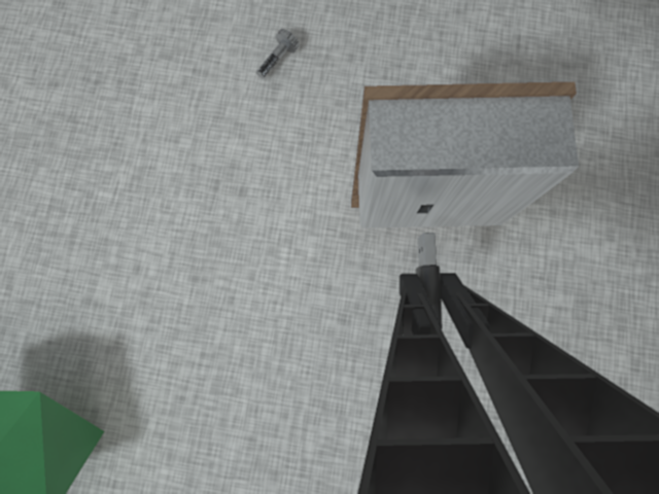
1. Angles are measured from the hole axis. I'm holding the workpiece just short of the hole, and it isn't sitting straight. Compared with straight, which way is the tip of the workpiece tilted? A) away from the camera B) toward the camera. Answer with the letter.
B
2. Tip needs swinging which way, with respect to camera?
Away from the camera.
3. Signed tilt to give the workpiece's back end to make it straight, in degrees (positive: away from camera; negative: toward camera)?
-5°
